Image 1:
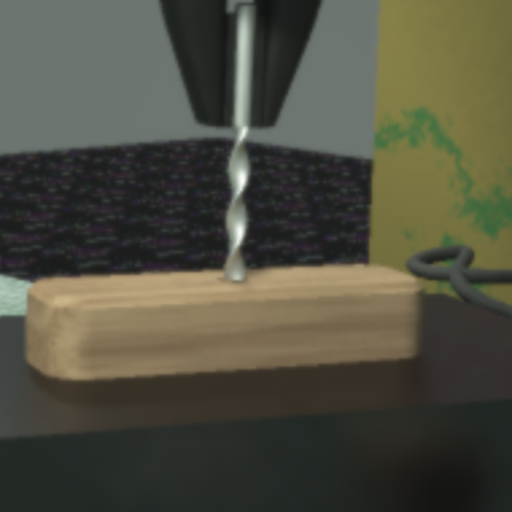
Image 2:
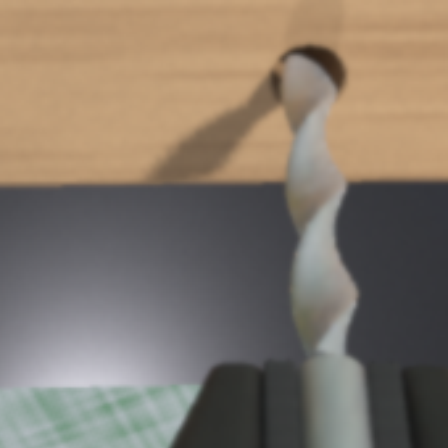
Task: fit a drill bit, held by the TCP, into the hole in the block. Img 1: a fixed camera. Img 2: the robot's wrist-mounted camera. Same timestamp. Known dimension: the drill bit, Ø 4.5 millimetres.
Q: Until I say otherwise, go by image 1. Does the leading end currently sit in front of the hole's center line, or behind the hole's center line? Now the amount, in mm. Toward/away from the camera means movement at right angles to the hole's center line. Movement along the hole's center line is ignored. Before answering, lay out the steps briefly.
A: Image 1: leading end at (234, 279), hole at (232, 279)
Image 2: leading end at (307, 71), hole at (308, 78)
Let g be the gap along the axis, d the offset away from image 1's camera, and s the offset to the right in image 1
s ≈ 0.4 mm
In image 1 it looks 0.1 mm out along the axis: 0.98 g + 0.18 d = 0.1
In image 2 it looks -0.5 mm out along the axis: 0.55 g + 0.71 d - 0.44 s = -0.5
Solving: g = 0.2 mm, d = -0.6 mm
So: 0.6 mm in front
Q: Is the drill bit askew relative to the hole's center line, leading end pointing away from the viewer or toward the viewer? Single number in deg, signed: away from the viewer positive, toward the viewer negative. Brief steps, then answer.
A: If it were straight, the drill bit would be seen about 79° from end-on
It's seen about 83° from end-on
Its back end leans 83 - 79 = 4° away from the viewer, so its leading end points toward the viewer
So: -4
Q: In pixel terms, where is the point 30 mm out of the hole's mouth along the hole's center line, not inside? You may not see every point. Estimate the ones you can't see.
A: (237, 138)
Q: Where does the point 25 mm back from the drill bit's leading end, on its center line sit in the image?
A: (239, 161)
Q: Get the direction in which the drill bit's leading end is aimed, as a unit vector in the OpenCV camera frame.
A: [-0.04, 1.00, 0.05]
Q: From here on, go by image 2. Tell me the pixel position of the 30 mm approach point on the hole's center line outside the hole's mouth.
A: (345, 335)
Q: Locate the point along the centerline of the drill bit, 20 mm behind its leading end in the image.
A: (320, 241)
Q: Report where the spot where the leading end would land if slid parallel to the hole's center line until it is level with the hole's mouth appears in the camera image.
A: (307, 70)
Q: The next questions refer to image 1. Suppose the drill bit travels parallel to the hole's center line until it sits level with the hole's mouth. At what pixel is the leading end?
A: (234, 280)
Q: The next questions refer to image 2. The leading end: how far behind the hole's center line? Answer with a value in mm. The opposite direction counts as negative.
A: -0.8
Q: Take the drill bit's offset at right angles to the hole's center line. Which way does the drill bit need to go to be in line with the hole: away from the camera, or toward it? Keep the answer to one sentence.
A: It needs to go away from the camera.
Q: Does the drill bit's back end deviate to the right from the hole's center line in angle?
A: No
